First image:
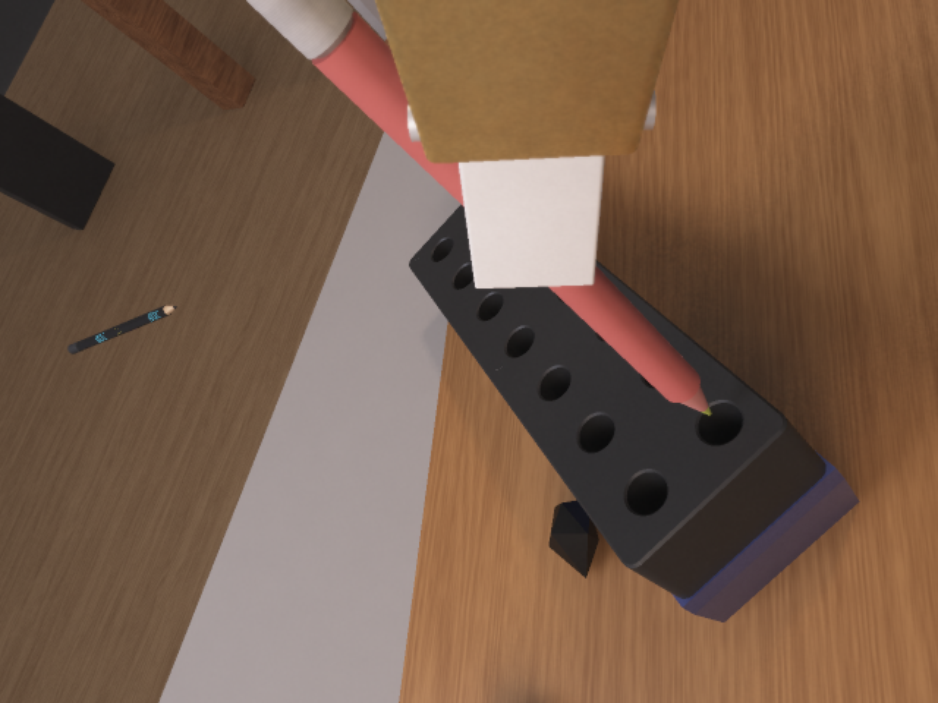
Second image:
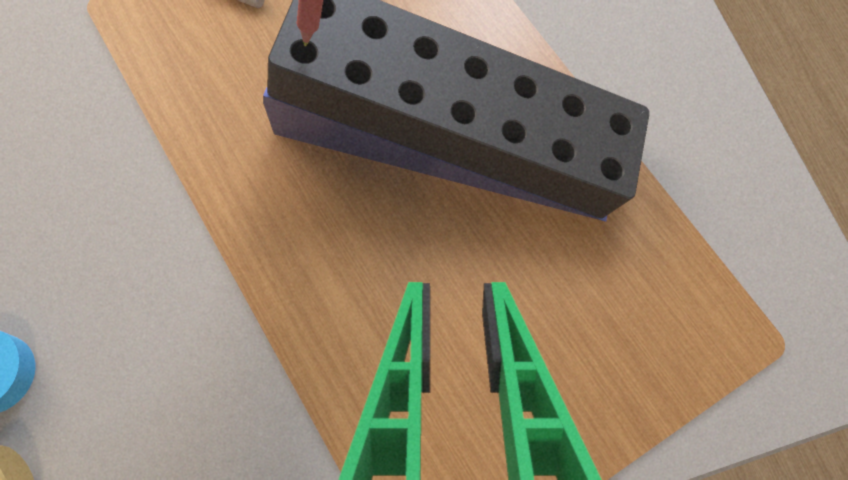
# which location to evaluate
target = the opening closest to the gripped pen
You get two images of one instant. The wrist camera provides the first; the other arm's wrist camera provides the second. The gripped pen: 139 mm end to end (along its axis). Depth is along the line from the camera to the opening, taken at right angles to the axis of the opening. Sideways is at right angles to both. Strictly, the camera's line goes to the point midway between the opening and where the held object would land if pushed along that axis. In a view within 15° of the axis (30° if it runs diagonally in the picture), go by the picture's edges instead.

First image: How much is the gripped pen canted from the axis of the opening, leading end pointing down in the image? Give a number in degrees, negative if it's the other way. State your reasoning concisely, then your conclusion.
Leading end at [709, 413]
50 mm back along its center line: [606, 309]
If it were straight, that would be at [605, 310]
The difference has a component of 0.6 px up in the image
At about 4.97 px/mm, that's 0.6 / 4.97 = 0.1 mm
Its back end leans asin(0.1 / 50) = 0° that way
=> 0
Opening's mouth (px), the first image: [719, 422]
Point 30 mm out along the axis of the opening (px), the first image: [663, 367]
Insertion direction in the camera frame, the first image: [0.63, 0.47, 0.62]
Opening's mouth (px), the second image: [304, 51]
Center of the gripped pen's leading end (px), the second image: [305, 45]
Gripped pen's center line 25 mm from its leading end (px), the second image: [309, 10]
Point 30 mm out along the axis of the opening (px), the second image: [309, 9]
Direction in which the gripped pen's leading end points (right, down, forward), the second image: [-0.24, 0.28, 0.93]
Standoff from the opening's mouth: 5.1 mm
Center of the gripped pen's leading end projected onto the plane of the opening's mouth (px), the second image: [304, 51]
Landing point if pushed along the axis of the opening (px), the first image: [718, 422]
